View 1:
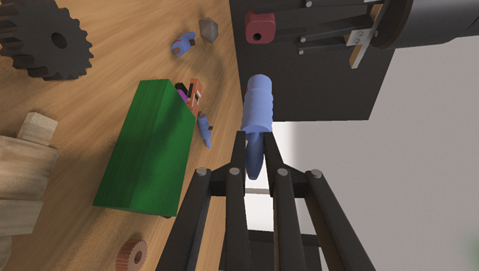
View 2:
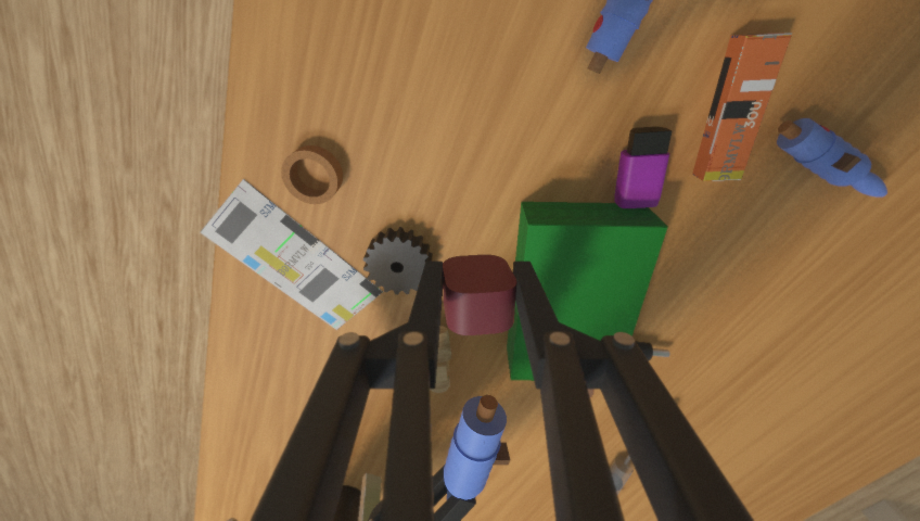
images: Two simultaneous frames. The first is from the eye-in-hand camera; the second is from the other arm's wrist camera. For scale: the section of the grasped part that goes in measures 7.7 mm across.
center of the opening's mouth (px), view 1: (257, 36)
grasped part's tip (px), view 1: (260, 77)
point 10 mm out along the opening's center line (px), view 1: (257, 44)
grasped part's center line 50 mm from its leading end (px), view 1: (256, 123)
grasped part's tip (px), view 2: (489, 402)
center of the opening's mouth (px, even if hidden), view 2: (486, 306)
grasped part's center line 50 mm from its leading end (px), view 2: (467, 467)
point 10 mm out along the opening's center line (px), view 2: (485, 329)
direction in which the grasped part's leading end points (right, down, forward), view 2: [0.17, -0.84, -0.52]
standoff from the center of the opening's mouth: 48 mm
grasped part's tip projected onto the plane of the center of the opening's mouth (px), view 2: (493, 306)
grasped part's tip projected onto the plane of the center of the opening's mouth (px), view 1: (257, 39)
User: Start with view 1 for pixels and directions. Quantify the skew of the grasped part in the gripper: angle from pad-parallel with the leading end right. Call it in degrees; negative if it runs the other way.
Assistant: 5
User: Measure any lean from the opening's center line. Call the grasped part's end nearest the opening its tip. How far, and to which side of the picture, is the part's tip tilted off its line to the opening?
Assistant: 5° to the right
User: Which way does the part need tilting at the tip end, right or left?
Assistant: Left
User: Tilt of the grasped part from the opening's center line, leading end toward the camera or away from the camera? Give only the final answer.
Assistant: away
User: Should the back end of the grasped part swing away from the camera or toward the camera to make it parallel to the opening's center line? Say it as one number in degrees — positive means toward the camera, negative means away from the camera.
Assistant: -10
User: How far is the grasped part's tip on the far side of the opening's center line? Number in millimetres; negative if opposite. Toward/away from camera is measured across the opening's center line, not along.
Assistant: 2
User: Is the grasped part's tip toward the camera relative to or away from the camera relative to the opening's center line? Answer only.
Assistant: away
